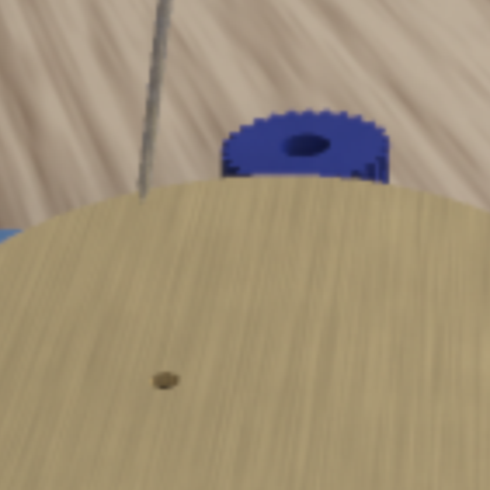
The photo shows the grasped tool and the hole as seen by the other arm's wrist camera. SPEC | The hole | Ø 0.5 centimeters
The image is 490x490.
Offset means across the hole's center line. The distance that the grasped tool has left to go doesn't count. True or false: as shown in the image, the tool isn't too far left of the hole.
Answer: False
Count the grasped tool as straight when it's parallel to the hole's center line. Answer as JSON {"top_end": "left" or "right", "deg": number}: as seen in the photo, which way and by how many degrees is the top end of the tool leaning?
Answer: {"top_end": "right", "deg": 10}
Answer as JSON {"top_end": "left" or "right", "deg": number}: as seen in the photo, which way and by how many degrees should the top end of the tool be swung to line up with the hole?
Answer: {"top_end": "left", "deg": 10}
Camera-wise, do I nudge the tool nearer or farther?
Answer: farther
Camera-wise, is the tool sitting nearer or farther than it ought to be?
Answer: nearer
